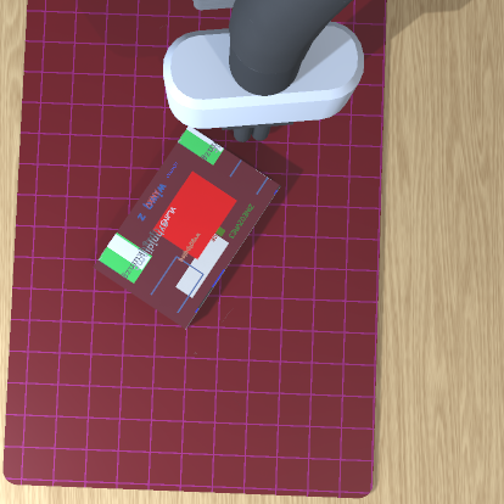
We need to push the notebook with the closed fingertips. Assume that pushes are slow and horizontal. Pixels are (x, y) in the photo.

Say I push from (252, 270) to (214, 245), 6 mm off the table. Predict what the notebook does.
It slides along with almost no turn.
